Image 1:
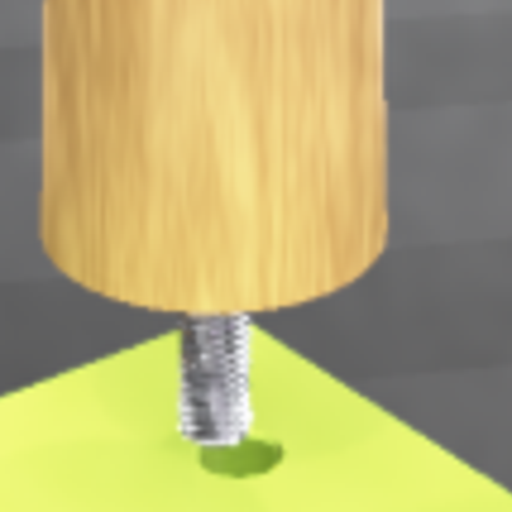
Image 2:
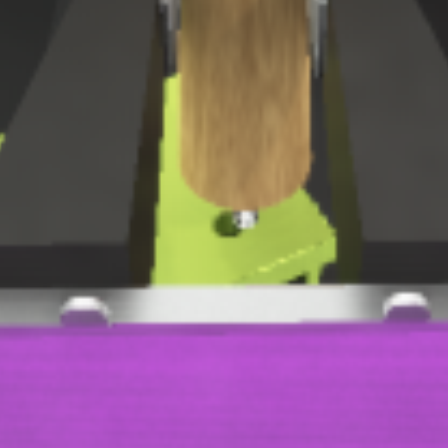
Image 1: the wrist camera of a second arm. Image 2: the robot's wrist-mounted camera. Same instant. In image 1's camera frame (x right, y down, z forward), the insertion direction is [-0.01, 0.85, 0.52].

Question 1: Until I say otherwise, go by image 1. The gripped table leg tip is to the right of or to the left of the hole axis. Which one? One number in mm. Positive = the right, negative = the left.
-2.0

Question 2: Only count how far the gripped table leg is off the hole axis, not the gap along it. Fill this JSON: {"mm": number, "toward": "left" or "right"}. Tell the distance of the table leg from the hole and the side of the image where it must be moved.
{"mm": 2.0, "toward": "right"}

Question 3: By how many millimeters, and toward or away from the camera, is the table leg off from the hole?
3.3 mm away from the camera.
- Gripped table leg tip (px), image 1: (214, 429)
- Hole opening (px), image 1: (239, 452)
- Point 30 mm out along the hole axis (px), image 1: (239, 124)
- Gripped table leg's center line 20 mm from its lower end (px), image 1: (214, 217)
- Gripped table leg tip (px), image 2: (245, 218)
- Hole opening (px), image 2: (228, 223)
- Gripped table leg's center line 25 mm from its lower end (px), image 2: (244, 138)
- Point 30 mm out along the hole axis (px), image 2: (226, 127)
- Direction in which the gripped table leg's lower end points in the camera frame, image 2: [0.00, 0.80, 0.60]
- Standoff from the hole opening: 0.1 mm
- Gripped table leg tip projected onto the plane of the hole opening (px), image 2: (245, 218)
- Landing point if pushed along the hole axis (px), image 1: (214, 431)
